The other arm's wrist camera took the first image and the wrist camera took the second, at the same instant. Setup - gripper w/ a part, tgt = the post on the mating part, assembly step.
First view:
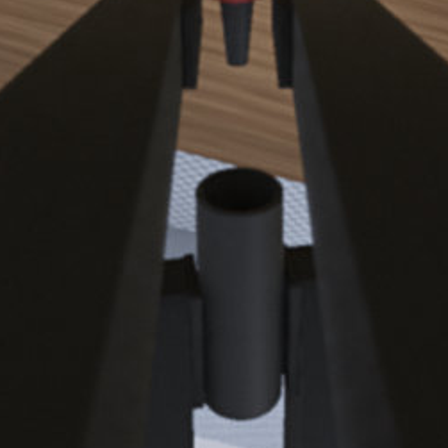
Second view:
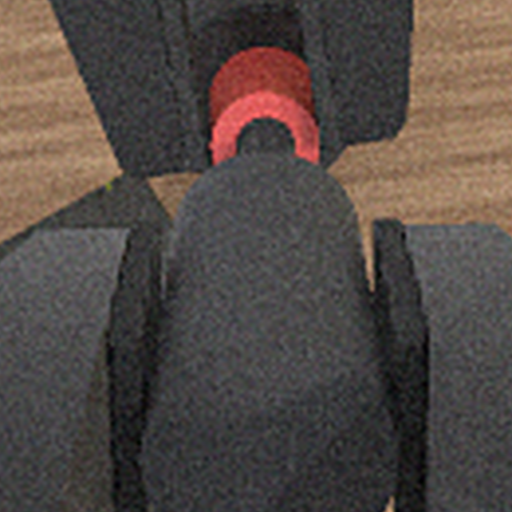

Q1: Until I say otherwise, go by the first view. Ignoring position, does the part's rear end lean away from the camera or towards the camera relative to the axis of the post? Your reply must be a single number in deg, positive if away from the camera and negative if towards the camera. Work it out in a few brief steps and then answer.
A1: Leading end at (239, 189)
30 mm back along its center line: (241, 355)
If it were straight, that would be at (241, 355)
The difference has a component of 0.0 px towards the camera
At about 4.71 px/mm, that's 0.0 / 4.71 = 0.0 mm
Its rear end leans asin(0.0 / 30) = 0° that way
=> 0
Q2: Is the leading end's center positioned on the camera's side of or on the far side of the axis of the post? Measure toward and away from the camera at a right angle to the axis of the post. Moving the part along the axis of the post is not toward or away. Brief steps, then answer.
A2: The first view: leading end at (239, 189), post at (237, 62)
The second view: leading end at (266, 240), post at (266, 180)
Let g be the gap along the axis, d the offset away from the first view's camera, and s the offset to the right in the first view
s ≈ 0.2 mm
In the first view it looks 18.6 mm out along the axis: 0.91 g - 0.41 d = 18.6
In the second view it looks 4.2 mm out along the axis: 0.28 g + 0.95 d - 0.14 s = 4.2
Solving: g = 19.8 mm, d = -1.4 mm
=> Camera's side
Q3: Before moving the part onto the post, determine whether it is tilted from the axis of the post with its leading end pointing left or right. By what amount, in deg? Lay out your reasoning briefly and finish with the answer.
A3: Leading end at (239, 189)
30 mm back along its center line: (241, 355)
If it were straight, that would be at (241, 355)
The difference has a component of 0.0 px left
At about 6.32 px/mm, that's 0.0 / 6.32 = 0.0 mm
Its rear end leans asin(0.0 / 30) = 0° that way
=> 0°
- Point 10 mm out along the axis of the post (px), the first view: (237, 125)
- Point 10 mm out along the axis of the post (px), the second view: (266, 218)
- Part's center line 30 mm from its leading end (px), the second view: (268, 412)
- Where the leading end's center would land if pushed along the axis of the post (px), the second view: (265, 163)
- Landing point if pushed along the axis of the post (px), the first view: (238, 66)
